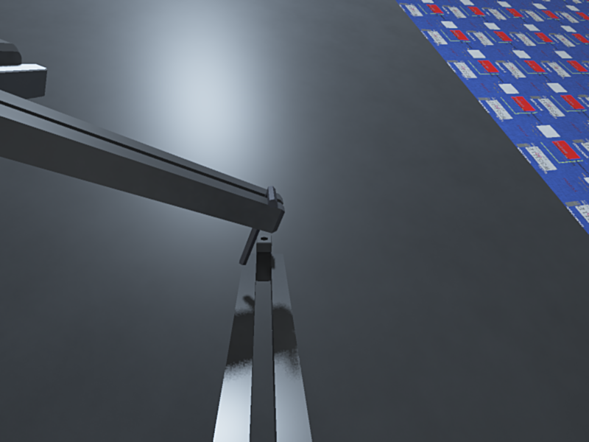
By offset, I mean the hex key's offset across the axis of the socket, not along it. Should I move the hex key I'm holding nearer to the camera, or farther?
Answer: I should move it farther.
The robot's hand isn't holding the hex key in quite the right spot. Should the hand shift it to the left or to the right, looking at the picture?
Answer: It should shift it to the right.
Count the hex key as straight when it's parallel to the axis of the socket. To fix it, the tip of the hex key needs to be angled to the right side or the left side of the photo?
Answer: It needs to be angled to the right side.
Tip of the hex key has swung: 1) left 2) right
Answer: 1
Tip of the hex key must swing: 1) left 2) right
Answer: 2
